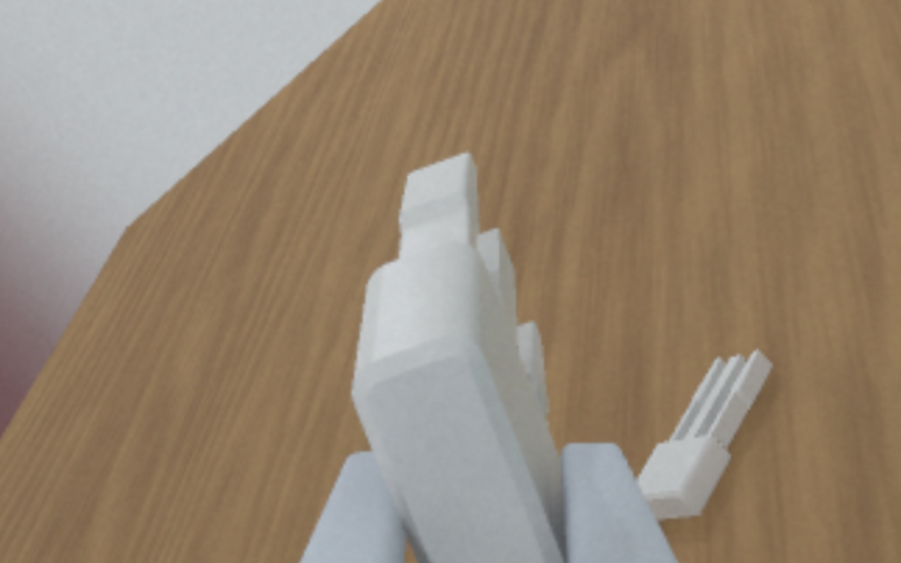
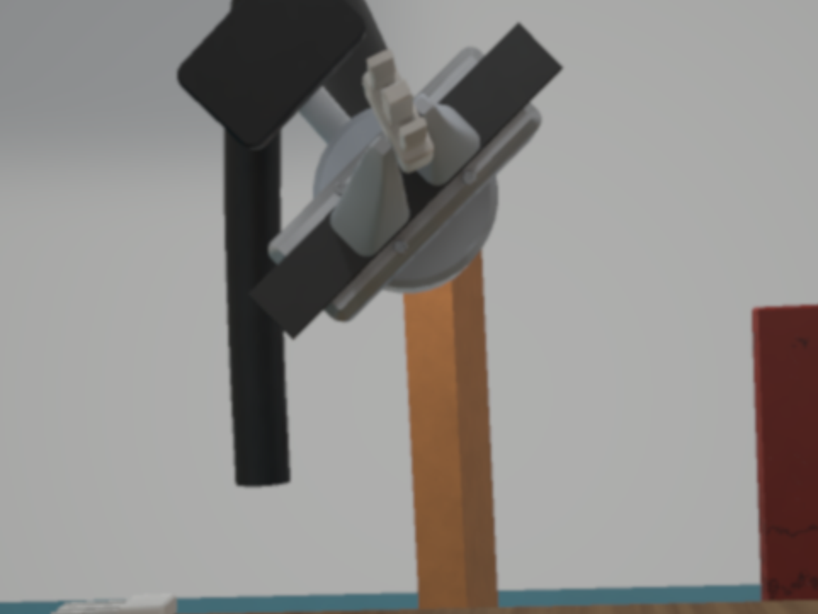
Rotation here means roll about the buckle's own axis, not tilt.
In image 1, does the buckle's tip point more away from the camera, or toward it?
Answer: Away
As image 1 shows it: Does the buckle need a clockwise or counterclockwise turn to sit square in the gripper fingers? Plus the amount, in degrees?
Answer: 19° clockwise
